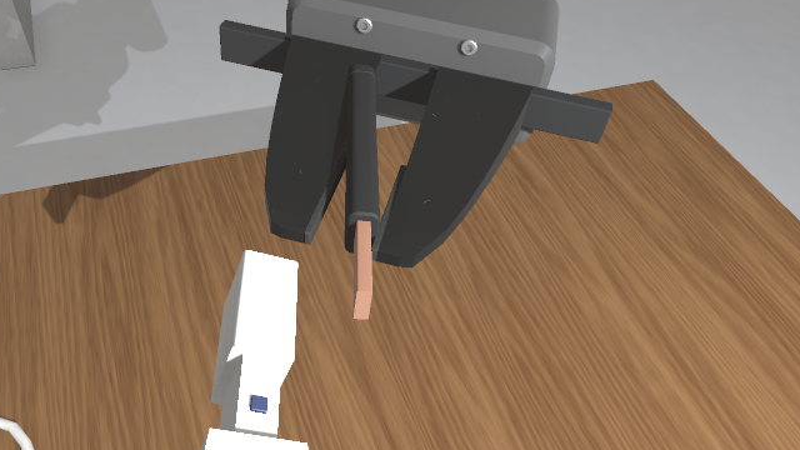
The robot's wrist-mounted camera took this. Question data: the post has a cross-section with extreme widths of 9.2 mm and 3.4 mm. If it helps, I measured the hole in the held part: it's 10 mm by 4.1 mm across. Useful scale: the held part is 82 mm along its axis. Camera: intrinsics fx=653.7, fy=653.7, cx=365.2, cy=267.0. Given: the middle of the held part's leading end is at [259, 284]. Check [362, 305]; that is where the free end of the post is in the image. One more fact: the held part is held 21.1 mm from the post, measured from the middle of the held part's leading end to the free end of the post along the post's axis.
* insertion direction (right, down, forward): [-0.01, -0.71, 0.70]
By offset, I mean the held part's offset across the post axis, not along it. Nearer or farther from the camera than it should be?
nearer
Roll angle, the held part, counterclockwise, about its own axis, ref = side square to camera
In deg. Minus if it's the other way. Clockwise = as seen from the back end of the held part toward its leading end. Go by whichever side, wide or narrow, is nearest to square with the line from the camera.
-11.6
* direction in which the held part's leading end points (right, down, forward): [-0.05, -0.71, 0.70]
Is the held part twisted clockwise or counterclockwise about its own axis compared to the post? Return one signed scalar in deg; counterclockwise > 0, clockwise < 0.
-15.9
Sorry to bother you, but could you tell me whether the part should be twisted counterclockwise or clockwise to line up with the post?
Counterclockwise
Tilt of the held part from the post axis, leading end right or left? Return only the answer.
left
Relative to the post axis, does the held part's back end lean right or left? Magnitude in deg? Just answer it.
right, 2.0°
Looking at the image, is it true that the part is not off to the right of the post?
Yes
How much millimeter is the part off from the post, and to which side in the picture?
19.2 mm to the left
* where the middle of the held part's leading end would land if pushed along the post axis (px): [271, 201]
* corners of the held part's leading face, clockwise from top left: [244, 247], [299, 260], [273, 317], [223, 306]
